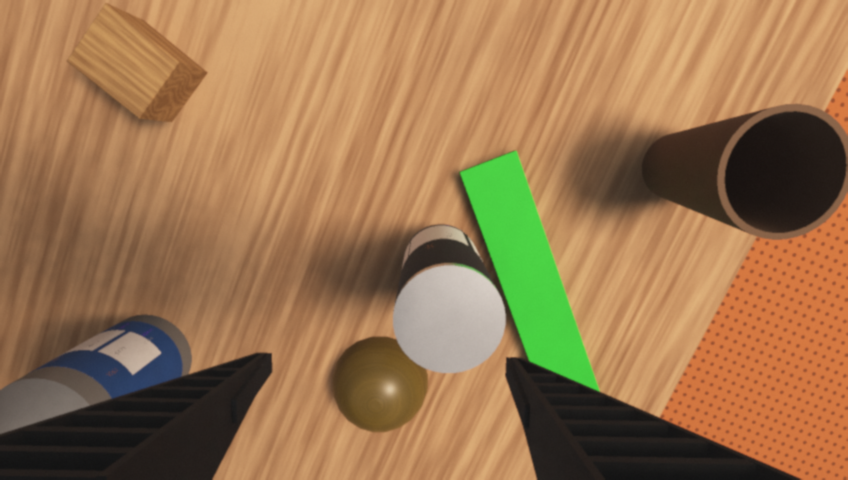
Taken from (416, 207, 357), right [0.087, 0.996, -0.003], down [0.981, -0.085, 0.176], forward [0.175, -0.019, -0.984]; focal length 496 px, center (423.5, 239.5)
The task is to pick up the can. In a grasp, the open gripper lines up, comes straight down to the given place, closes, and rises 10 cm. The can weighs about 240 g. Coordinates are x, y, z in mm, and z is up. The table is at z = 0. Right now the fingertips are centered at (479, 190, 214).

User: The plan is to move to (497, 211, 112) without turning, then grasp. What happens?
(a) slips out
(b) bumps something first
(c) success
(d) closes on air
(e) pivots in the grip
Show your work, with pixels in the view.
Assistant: Open fingertips: (377, 307) and (515, 310)
Their height above the table: 112 mm
Way in: clear.
The fingers overlap it by 22 mm from their tips.
Width at the pads: 52 mm
Once gripped, the pads press on it head-on.
Weight: about 240 g
Center of mass: (444, 283), 2 mm horizontally from the middle of where it's gripped
The pads can hold that.
Answer: c
